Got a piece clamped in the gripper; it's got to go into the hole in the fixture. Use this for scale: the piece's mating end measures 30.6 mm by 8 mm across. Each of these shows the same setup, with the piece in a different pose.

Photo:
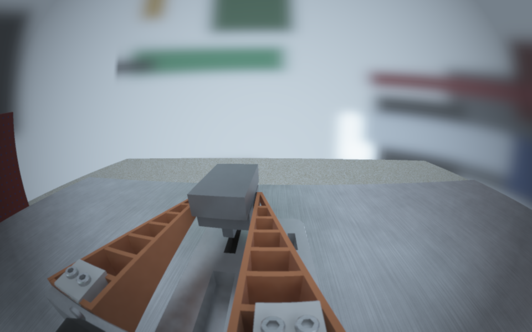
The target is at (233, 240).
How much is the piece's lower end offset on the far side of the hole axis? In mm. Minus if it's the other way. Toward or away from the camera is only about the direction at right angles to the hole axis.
9
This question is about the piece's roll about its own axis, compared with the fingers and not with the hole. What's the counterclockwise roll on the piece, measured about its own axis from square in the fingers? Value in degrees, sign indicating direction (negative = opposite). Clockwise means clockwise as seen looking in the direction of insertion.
-3.8
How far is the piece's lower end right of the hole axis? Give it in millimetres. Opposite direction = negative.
1
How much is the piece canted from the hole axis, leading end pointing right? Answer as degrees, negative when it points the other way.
1.5

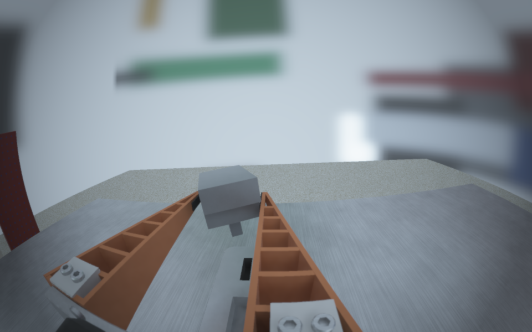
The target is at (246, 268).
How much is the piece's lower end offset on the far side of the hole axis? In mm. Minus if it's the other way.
-4
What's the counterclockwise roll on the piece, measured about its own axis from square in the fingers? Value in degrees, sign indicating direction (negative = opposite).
20.1
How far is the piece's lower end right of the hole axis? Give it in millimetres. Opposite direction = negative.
-5
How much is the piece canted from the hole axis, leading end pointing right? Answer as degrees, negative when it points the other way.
5.0

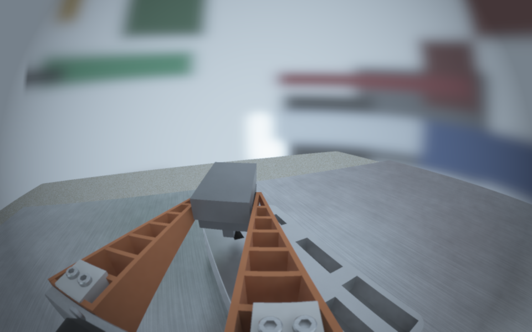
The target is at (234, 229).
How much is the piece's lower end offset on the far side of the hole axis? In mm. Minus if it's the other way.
-14
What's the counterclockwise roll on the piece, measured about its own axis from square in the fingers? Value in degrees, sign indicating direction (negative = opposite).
-0.1
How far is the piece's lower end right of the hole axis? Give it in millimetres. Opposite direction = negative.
-1
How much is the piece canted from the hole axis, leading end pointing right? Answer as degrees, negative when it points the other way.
-0.4

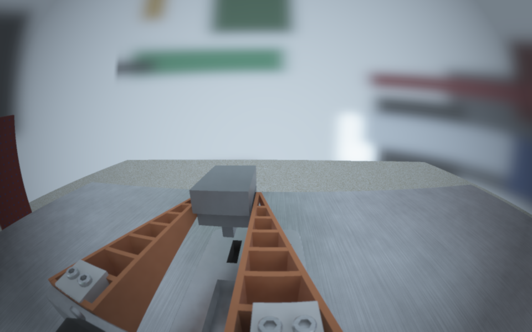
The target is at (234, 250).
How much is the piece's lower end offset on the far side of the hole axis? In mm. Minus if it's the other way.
0
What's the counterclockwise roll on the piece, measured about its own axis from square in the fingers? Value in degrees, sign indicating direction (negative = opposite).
0.0
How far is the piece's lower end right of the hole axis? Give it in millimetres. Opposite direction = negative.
0
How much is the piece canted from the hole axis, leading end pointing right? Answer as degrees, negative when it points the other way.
0.0

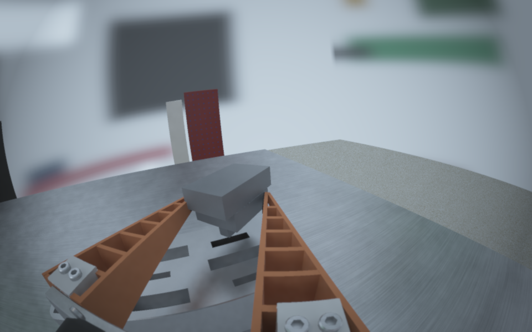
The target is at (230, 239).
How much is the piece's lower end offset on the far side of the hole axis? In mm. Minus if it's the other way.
2
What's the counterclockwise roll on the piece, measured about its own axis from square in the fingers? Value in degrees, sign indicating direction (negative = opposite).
-26.1
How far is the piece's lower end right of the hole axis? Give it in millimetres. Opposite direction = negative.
7
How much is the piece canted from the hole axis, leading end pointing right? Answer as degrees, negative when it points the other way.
0.0

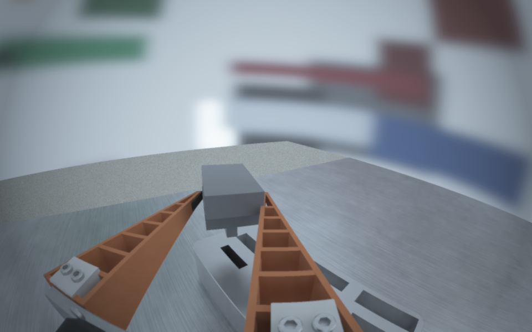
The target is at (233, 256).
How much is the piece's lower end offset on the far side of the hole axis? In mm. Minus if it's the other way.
5
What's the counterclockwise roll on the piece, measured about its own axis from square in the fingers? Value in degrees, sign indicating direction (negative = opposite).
20.8
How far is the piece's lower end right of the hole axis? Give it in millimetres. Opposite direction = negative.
-3
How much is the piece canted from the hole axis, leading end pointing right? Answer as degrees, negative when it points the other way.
0.0
